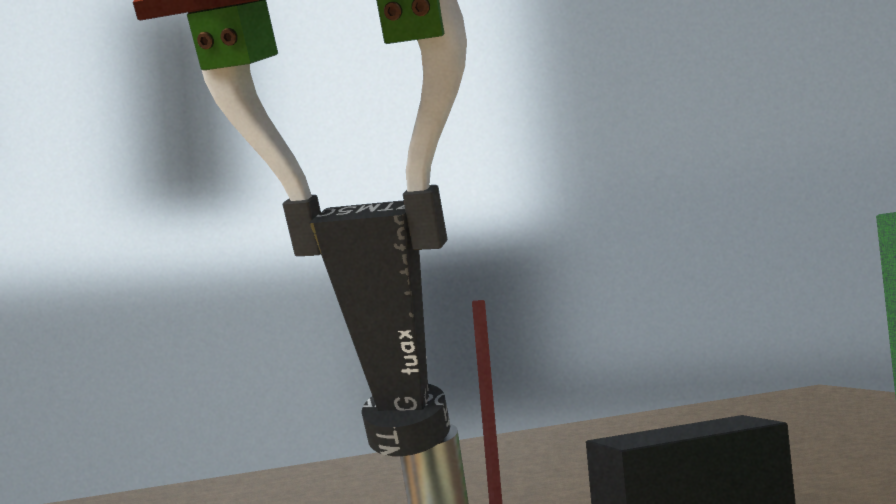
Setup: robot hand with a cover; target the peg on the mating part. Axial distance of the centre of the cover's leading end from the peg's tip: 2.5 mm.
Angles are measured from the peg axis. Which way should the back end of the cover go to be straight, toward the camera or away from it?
Away from the camera, by 9°.

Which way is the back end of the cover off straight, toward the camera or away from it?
Toward the camera, by 9°.

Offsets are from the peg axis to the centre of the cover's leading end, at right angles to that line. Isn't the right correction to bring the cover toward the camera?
No

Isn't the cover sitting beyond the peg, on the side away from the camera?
No

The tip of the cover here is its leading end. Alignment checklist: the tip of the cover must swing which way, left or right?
left

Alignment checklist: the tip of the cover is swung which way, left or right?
right
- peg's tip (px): [427, 434]
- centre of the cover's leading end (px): [409, 432]
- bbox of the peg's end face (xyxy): [397, 422, 457, 447]
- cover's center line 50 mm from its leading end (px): [381, 301]
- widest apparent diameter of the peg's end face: 61 px
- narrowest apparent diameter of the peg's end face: 23 px
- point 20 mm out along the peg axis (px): [418, 380]
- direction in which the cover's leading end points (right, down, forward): [0.16, 0.93, 0.33]
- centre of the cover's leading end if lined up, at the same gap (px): [426, 427]
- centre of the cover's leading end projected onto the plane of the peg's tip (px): [410, 439]
